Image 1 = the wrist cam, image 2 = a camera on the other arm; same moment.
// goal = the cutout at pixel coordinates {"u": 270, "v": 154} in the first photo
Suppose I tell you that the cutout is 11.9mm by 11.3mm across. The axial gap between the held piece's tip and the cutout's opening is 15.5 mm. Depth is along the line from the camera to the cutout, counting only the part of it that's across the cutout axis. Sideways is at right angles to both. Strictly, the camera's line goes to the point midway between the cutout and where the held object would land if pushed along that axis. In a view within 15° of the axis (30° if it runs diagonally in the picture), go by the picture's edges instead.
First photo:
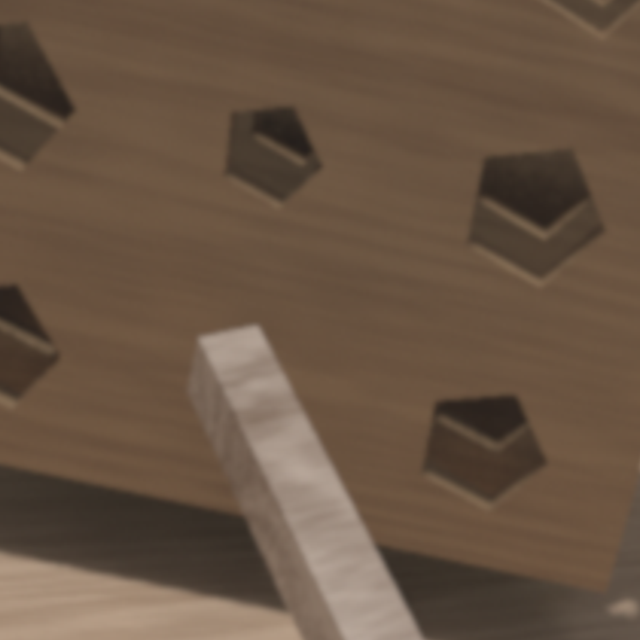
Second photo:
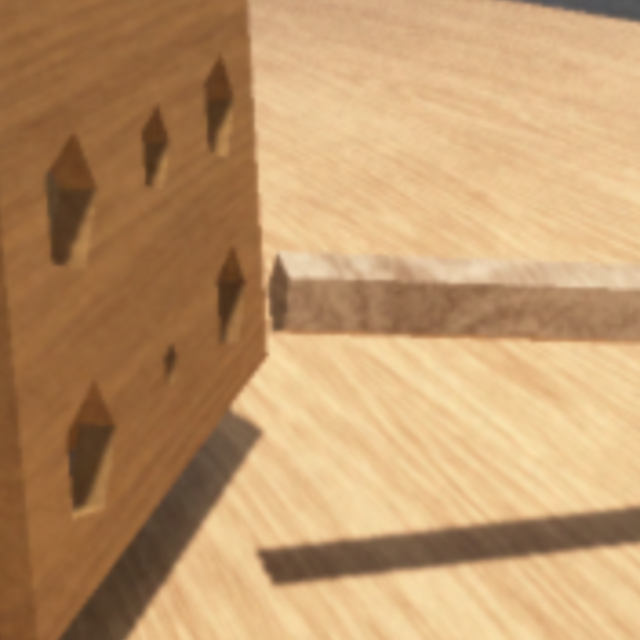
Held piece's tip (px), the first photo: (232, 366)
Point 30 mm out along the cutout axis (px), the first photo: (222, 234)
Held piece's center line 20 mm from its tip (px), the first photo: (283, 470)
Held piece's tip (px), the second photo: (277, 295)
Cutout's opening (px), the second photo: (155, 150)
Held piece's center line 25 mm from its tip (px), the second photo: (458, 301)
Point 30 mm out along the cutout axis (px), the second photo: (380, 149)
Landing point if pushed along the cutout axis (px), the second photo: (167, 291)
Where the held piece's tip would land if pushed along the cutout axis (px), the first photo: (255, 319)

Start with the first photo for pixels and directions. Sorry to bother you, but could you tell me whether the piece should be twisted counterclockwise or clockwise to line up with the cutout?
Counterclockwise

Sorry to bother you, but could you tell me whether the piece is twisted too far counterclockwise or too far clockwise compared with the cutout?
Clockwise

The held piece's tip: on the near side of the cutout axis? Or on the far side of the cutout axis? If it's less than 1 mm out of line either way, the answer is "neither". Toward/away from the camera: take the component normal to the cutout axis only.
Far side

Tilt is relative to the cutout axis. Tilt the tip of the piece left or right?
Right

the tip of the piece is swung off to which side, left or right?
left

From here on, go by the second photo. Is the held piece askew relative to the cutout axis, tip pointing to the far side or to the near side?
Near side

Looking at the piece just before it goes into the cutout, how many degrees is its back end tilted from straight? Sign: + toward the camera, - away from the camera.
-28.8°
